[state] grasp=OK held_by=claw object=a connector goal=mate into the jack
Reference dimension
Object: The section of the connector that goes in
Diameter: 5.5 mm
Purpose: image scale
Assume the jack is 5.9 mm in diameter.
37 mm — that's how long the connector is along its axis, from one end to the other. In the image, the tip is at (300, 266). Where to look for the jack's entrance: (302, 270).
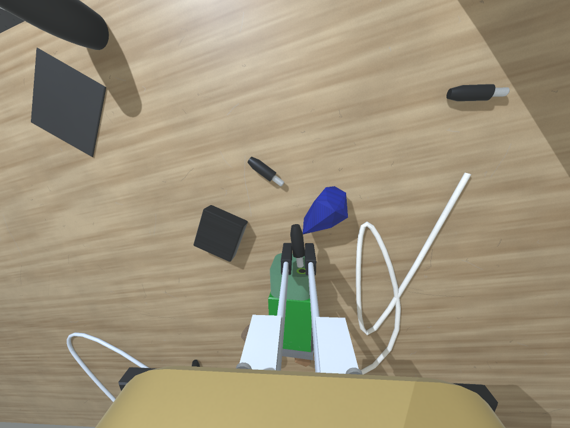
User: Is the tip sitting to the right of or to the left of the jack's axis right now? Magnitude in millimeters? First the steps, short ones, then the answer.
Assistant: Tip at (300, 266), jack at (302, 270)
Gap along the axis ≈ 4.2 mm
Pushed straight in, it lands at (300, 271)
Its miss has a component of 1.7 px left
Scale that way ≈ 1.19 px/mm
Offset = 1.7 / 1.19 = 1.4 mm
=> Left, 1.4 mm
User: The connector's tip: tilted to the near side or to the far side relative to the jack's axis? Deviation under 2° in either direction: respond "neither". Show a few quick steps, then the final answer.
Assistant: Tip at (300, 266)
30 mm back along its center line: (296, 233)
If it were straight, that would be at (300, 233)
The difference has a component of 0.1 px to the far side
At about 0.49 px/mm, that's 0.1 / 0.49 = 0.2 mm
Its back end leans asin(0.2 / 30) = 0° that way
=> neither
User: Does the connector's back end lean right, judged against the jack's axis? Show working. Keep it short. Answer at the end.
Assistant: Tip at (300, 266)
30 mm back along its center line: (296, 233)
If it were straight, that would be at (300, 233)
The difference has a component of 4.2 px left
At about 1.26 px/mm, that's 4.2 / 1.26 = 3.3 mm
Its back end leans asin(3.3 / 30) = 6° that way, so its tip points right
=> No
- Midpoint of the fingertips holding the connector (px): (298, 249)
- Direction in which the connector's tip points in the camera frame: [0.13, 0.95, 0.29]
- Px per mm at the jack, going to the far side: 0.7
